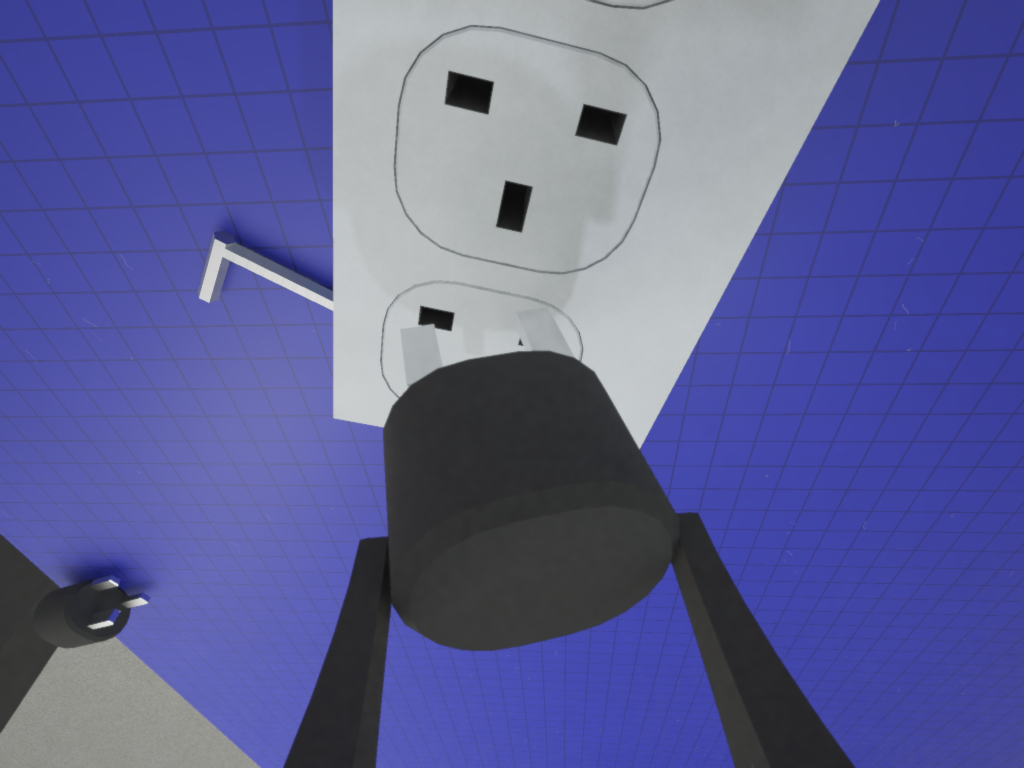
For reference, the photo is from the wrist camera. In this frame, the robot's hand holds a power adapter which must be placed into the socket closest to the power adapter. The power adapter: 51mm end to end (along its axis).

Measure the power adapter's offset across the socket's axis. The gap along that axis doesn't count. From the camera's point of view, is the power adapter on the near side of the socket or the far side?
The near side.

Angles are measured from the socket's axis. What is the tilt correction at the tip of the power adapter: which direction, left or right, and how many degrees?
Right, 14.8°

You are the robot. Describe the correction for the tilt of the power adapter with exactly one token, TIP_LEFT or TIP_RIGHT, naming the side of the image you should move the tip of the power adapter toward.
TIP_RIGHT

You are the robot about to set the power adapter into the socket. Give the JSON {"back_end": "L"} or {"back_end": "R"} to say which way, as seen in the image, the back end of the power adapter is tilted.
{"back_end": "R"}

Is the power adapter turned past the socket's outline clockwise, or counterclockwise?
counterclockwise

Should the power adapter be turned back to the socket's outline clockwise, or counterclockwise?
clockwise

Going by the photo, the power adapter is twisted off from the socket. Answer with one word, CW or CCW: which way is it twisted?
CCW

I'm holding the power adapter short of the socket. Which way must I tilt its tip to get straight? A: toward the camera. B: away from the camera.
A
